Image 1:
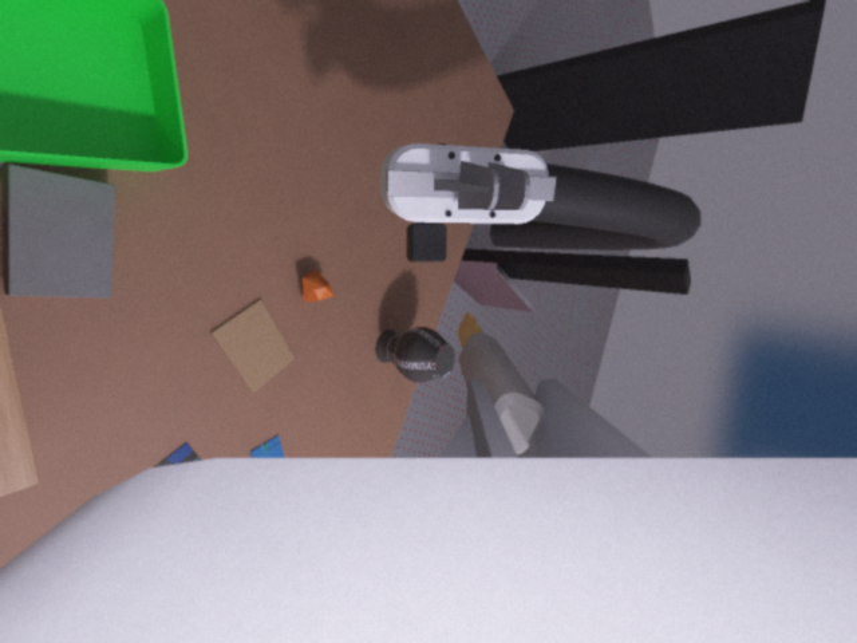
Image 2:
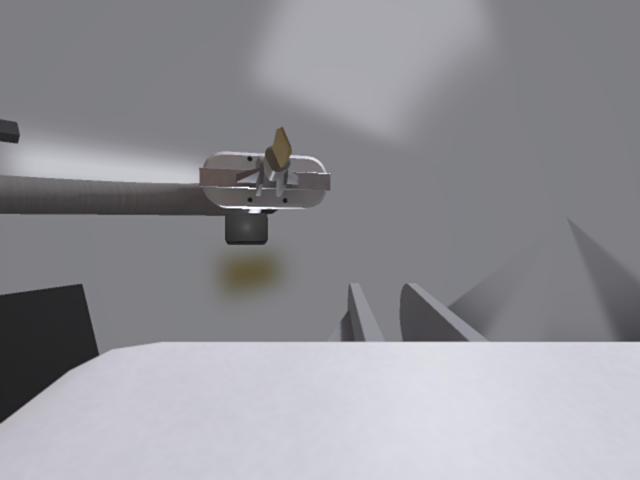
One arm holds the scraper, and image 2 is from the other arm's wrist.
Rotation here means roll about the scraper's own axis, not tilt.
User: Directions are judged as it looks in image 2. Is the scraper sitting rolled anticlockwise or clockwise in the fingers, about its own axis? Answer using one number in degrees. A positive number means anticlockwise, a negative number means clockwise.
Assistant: 25

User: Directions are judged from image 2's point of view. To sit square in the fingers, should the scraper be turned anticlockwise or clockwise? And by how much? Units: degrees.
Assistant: Clockwise, 25 degrees
